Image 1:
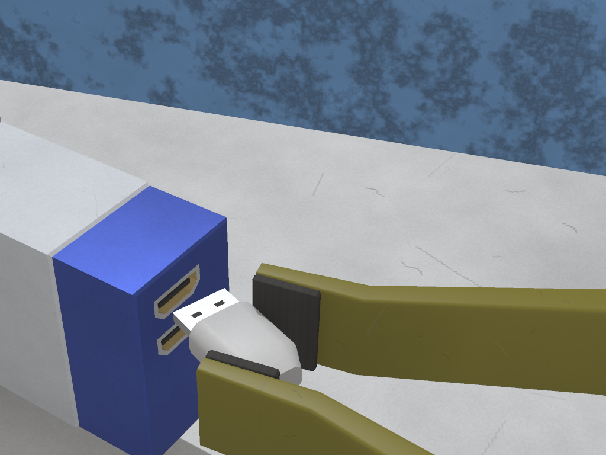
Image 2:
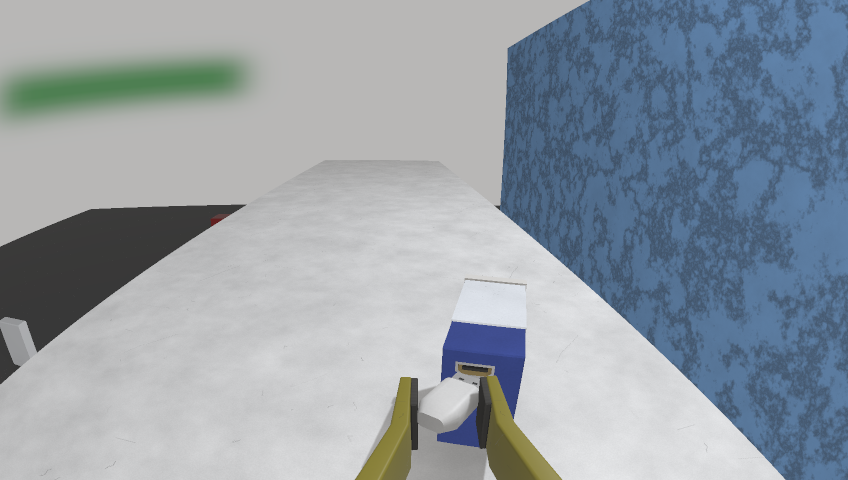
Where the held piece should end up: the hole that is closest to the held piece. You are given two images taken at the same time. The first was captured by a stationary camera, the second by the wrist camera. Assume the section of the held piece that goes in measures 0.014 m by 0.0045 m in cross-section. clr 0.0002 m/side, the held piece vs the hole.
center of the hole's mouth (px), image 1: [177, 294]
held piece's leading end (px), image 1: [199, 307]
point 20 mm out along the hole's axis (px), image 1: [247, 326]
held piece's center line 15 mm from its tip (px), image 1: [235, 341]
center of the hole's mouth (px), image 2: [474, 370]
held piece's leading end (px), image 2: [472, 380]
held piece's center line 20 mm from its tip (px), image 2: [448, 405]
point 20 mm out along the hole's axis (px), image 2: [468, 399]
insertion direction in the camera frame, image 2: [0.22, -0.27, 0.94]
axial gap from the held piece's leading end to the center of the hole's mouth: 6 mm
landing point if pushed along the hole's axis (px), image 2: [474, 372]
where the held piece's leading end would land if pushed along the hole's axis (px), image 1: [177, 297]
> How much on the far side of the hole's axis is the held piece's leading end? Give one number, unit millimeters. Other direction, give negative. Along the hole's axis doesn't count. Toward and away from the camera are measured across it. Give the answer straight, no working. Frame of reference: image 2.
+1
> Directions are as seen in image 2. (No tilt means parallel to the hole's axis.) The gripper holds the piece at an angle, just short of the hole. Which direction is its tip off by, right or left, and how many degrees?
Right, 21 degrees
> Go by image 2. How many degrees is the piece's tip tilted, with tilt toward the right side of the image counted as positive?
21°
